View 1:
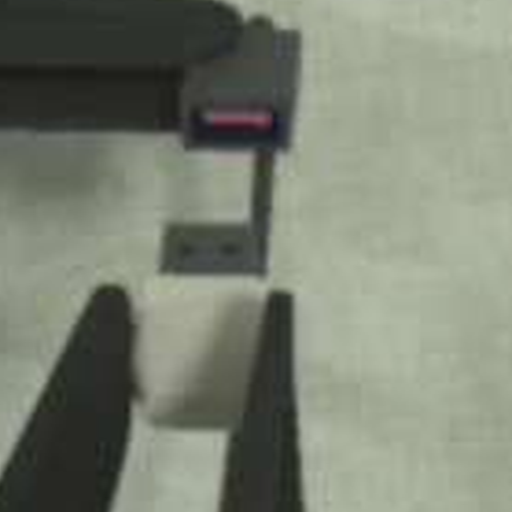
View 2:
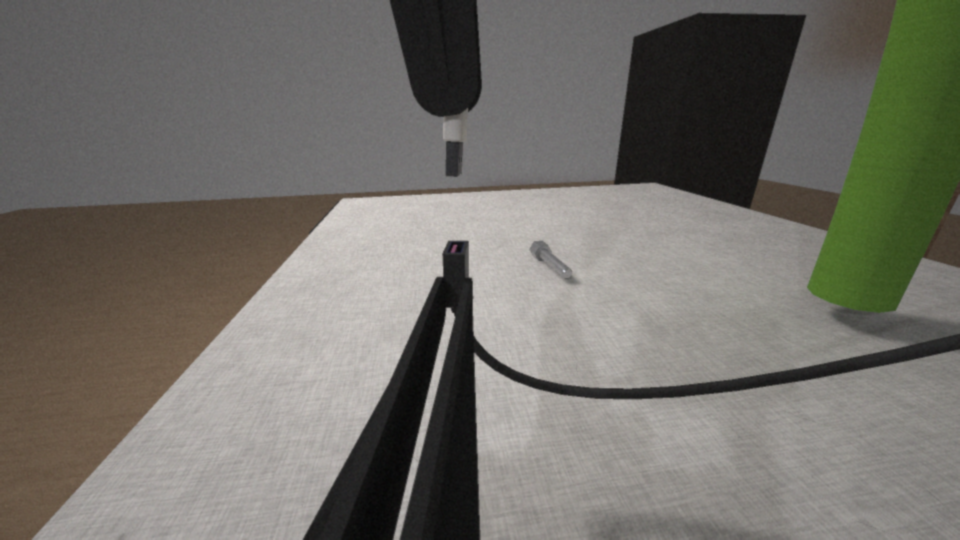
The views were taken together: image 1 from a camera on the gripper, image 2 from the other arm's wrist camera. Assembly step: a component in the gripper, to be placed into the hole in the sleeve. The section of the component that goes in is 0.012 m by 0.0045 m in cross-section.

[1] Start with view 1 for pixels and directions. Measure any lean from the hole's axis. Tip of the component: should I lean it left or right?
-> Right.
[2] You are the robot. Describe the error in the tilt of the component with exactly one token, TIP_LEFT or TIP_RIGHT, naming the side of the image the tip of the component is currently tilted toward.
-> TIP_LEFT
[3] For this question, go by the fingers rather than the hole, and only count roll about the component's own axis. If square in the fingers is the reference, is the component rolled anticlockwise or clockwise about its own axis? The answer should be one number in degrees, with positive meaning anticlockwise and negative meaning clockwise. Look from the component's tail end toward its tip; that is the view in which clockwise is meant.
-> -1
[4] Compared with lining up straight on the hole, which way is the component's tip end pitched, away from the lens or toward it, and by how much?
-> Toward the lens, 2°
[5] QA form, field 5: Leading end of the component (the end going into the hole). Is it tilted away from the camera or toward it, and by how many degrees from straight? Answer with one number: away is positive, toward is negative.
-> -2°
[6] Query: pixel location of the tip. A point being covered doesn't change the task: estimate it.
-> [211, 236]
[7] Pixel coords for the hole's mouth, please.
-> [235, 126]
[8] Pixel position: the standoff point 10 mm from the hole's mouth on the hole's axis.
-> [228, 161]
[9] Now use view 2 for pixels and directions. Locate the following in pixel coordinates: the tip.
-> [453, 175]
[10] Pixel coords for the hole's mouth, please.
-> [456, 247]
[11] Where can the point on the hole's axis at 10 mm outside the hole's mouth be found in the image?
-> [455, 223]
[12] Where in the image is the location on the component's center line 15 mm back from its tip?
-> [455, 132]
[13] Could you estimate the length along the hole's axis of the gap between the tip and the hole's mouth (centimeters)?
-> 2.88 cm
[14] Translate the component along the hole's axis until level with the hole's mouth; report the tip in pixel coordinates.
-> [455, 247]
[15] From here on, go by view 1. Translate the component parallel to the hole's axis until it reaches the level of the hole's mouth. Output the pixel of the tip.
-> [234, 125]
